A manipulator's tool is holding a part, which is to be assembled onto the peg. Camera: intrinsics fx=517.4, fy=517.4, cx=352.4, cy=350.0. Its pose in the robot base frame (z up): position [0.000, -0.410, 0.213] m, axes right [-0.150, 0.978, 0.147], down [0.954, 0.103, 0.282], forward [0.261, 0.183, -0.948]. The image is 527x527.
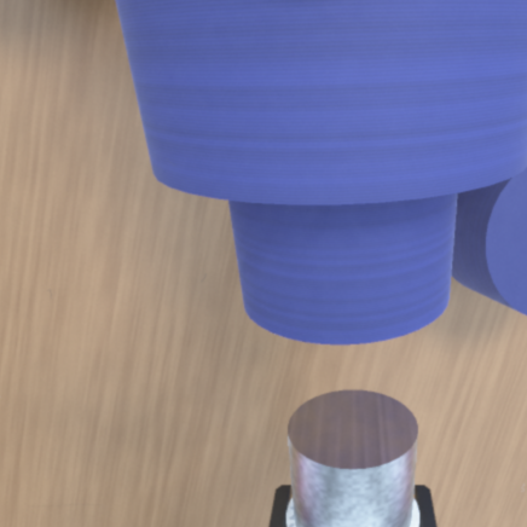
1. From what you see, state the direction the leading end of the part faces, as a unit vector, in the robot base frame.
[0.95, 0.21, -0.24]
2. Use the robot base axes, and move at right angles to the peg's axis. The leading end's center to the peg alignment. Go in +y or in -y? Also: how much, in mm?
+y, 1.4 mm
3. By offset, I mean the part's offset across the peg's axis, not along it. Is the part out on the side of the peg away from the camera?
No
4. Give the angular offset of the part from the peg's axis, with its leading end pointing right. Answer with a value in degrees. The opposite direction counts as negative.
+1
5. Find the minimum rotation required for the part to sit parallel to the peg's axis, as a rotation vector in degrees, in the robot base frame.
[0, -2, -2]
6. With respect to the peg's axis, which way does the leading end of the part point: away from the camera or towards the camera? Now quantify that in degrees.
Away, 2°
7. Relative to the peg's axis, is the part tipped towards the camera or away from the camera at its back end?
Towards
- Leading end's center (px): (346, 294)
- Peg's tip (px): (352, 425)
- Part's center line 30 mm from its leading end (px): (339, 85)
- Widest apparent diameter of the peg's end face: 131 px
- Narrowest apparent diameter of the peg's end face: 79 px
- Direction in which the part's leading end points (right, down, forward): [0.03, 0.86, 0.52]
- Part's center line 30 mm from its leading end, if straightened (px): (345, 84)
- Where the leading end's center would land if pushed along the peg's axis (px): (347, 437)
